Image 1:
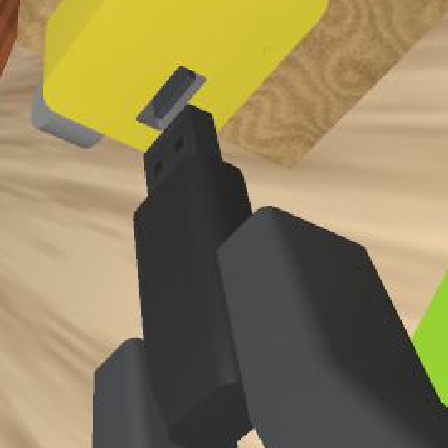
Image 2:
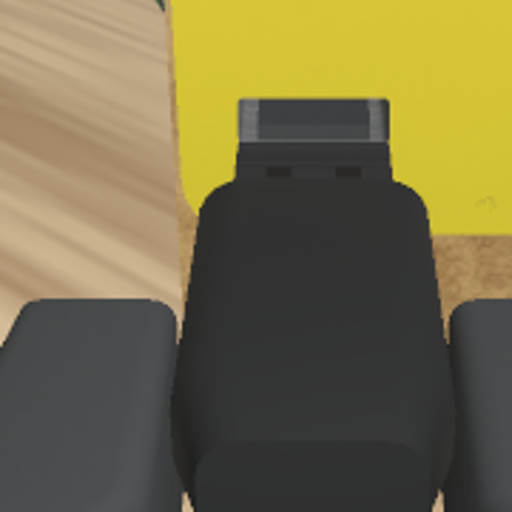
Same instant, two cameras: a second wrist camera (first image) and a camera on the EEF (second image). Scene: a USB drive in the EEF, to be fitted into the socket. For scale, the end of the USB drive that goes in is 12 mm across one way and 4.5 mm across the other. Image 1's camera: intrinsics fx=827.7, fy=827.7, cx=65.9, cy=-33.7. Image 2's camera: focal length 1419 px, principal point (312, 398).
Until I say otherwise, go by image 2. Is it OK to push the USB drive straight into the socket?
Yes. It's lined up and straight, so guide it straight in.
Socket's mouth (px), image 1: (170, 99)
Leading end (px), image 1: (177, 134)
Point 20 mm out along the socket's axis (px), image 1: (186, 197)
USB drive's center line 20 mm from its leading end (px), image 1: (194, 244)
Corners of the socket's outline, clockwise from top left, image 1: (179, 64), (208, 78), (162, 132), (134, 120)
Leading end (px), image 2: (313, 167)
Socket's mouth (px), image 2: (313, 126)
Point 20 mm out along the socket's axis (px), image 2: (313, 238)
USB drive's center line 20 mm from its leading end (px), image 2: (313, 292)
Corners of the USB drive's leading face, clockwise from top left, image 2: (237, 140), (389, 141), (388, 192), (239, 192)
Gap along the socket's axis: 8 mm
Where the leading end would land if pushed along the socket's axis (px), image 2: (313, 128)
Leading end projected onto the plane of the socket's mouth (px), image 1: (171, 100)
